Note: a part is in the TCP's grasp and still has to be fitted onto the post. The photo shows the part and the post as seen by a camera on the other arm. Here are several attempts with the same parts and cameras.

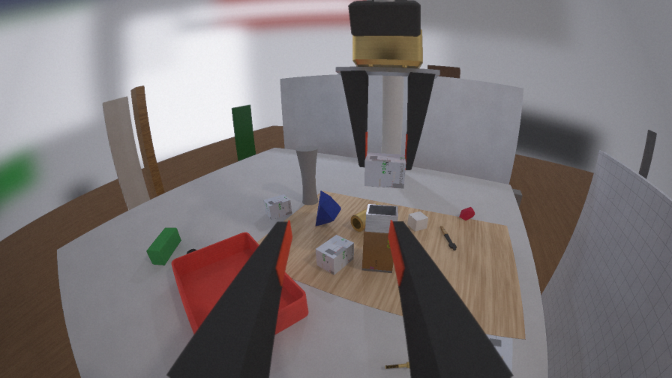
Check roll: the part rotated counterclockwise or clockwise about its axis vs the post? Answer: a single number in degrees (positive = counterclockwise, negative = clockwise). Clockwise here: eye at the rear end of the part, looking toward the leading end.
0
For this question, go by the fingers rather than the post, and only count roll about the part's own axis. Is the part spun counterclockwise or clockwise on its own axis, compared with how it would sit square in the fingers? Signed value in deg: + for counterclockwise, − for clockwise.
0
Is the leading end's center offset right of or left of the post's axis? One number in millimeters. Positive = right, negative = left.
0.0
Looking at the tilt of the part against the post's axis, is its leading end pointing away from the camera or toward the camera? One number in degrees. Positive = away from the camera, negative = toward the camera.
0
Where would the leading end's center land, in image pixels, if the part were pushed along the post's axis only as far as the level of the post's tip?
(382,210)

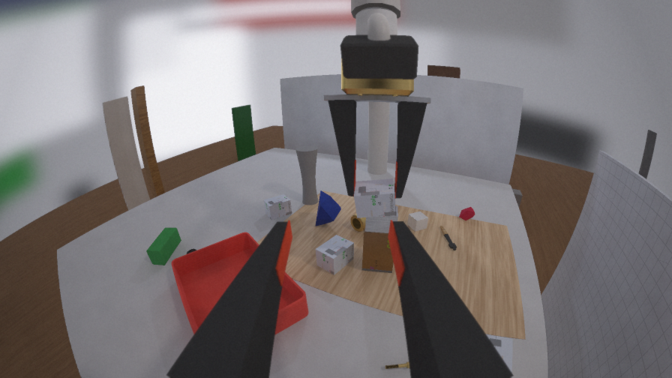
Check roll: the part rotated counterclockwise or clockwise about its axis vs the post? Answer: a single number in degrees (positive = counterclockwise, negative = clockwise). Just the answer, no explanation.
4
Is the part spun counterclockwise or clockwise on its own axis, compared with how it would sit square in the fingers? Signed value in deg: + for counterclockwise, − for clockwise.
0
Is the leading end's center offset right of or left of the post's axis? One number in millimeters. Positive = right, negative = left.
-7.3
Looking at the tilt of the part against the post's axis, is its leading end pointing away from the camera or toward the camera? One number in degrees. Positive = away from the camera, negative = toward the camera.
8
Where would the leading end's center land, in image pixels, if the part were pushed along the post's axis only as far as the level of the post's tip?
(376,213)

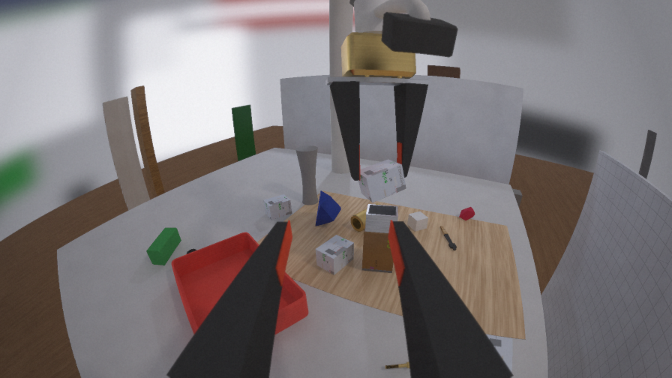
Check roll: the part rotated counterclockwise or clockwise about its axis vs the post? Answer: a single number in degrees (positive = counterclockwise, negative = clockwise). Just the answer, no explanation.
29
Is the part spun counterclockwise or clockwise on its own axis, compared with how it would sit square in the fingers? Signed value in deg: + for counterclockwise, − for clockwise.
9
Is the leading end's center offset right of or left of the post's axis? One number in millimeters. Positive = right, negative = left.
-0.5
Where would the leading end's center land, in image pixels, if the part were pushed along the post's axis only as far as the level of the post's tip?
(382,211)

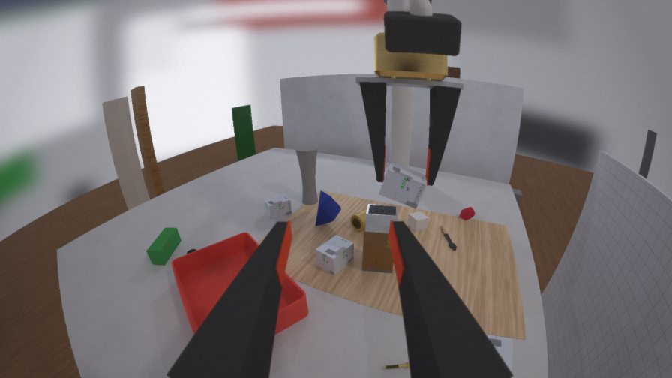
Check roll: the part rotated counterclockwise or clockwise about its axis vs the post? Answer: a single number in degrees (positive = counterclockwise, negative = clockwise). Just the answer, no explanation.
-7
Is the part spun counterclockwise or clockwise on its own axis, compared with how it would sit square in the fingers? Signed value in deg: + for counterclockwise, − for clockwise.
-7
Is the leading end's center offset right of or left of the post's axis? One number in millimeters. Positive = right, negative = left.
17.3
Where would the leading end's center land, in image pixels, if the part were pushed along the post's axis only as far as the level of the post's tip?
(396,215)

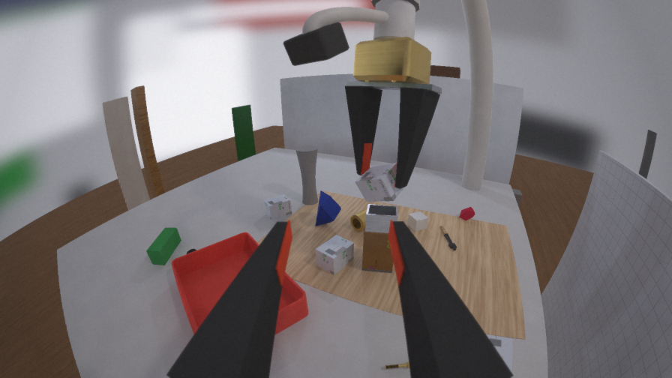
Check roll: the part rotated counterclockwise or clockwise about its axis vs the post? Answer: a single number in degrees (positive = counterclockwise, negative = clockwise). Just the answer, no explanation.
-35
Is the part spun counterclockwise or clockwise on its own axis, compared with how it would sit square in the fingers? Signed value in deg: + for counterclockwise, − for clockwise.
4
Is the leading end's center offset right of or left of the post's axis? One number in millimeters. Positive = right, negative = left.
3.3
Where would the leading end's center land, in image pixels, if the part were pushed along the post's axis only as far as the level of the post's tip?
(385,209)

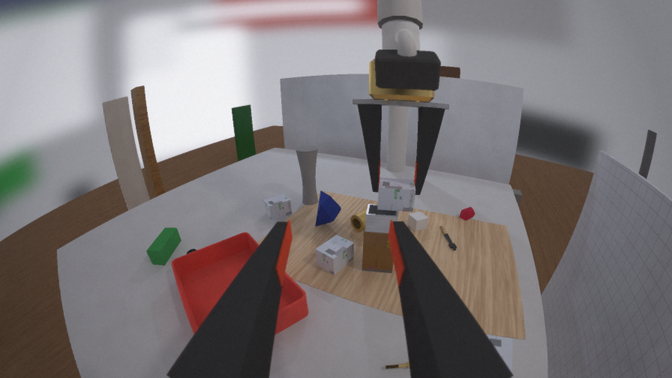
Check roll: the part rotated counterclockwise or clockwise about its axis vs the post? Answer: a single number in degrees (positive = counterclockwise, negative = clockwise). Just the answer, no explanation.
0
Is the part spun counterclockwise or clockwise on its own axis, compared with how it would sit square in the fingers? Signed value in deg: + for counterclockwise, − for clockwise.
0
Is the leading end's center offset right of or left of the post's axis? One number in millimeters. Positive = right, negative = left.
14.8
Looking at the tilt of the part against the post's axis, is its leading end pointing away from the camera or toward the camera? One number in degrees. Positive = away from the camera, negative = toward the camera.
0
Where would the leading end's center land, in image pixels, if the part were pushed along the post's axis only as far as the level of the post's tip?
(395,205)
